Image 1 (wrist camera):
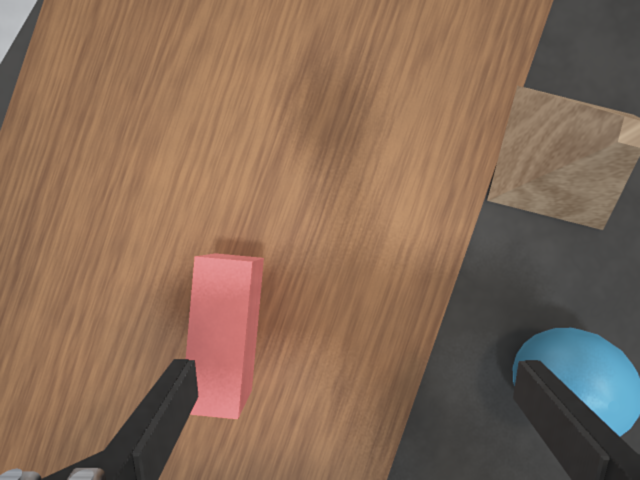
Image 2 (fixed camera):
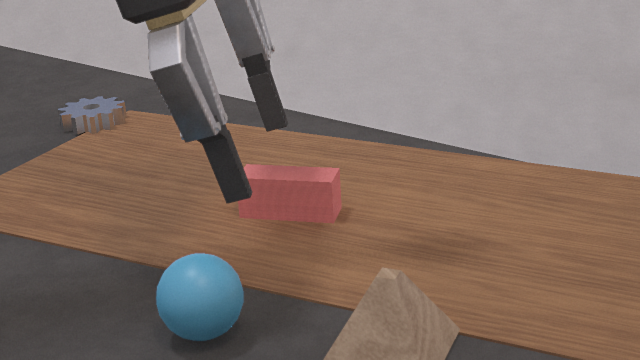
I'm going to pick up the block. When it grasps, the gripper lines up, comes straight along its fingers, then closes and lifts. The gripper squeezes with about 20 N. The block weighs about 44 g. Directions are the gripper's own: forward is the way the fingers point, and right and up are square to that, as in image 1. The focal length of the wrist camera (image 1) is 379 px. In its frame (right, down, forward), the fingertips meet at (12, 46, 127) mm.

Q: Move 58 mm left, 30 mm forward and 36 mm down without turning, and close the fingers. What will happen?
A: It's held firmly, and lifts cleanly.

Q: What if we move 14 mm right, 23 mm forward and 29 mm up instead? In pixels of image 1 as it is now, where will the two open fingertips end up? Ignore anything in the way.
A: (248, 271) and (534, 271)

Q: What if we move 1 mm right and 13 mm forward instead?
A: (212, 356) and (501, 357)

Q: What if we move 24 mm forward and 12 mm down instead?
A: (219, 368) and (482, 369)

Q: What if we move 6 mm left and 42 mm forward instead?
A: (214, 319) and (454, 320)

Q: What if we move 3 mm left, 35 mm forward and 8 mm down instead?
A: (217, 342) and (464, 343)

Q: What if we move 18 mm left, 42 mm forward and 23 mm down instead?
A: (191, 365) and (423, 366)

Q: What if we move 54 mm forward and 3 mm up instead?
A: (234, 301) and (459, 301)
